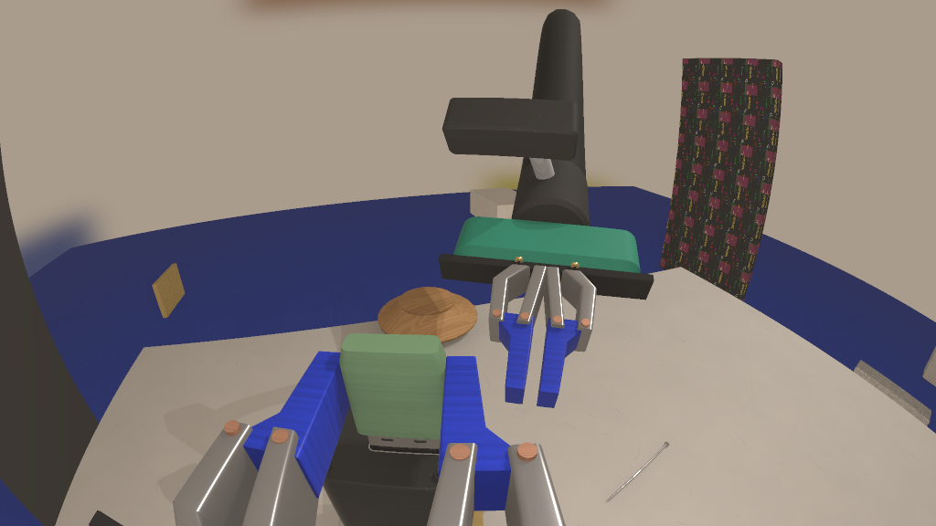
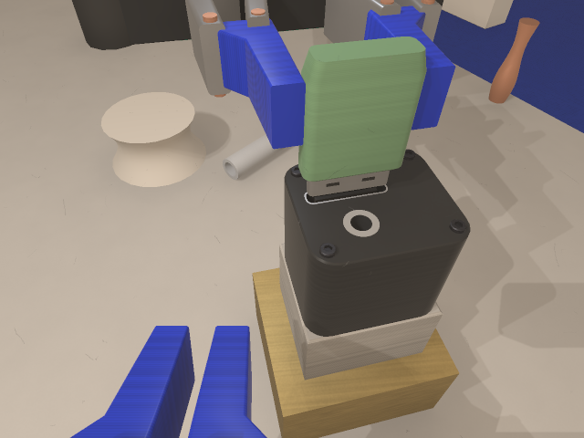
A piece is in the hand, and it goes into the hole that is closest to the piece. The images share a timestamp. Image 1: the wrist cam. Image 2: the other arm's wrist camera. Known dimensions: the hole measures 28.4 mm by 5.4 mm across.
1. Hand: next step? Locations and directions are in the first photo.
It's lined up and straight, so slide it straight in.
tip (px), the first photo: x=405, y=442
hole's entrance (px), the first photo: x=406, y=447
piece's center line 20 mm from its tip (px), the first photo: x=399, y=407
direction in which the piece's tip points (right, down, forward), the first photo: [0.00, 0.92, 0.40]
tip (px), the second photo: x=346, y=186
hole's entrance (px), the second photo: x=346, y=192
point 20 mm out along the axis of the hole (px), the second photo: x=353, y=144
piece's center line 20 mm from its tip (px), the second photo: x=354, y=137
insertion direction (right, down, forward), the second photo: [-0.01, 0.68, 0.73]
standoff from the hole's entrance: 2.7 mm
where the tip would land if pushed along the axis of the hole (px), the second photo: x=346, y=192
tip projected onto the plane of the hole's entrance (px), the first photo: x=406, y=447
